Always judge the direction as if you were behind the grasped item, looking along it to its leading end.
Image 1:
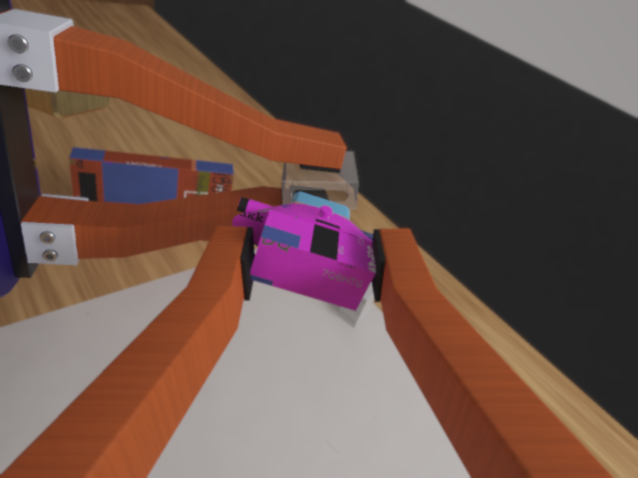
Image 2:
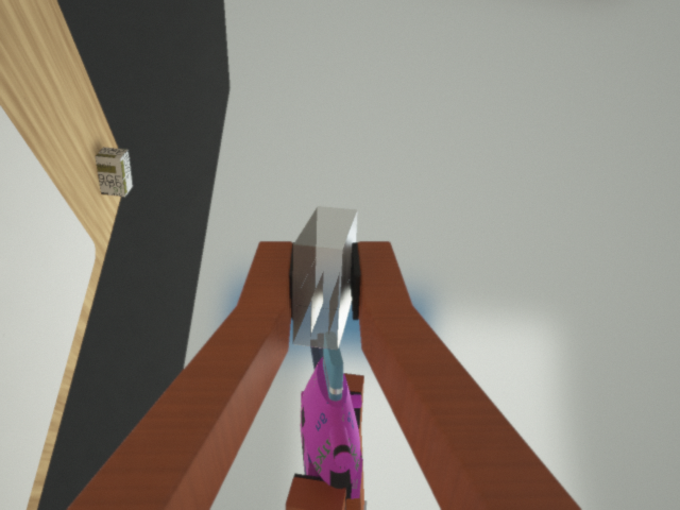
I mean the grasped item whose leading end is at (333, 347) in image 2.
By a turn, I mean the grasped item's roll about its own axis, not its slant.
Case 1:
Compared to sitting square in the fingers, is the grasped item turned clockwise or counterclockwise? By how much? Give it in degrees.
17 deg clockwise
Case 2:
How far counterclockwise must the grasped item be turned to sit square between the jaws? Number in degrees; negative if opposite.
17
